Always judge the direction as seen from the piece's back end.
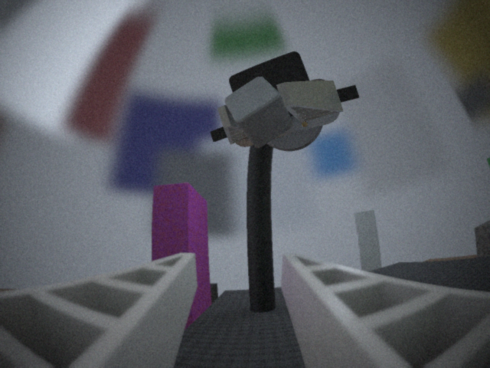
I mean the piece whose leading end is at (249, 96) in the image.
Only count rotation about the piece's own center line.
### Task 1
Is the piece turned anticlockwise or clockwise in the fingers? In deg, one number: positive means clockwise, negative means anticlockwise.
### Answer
+22
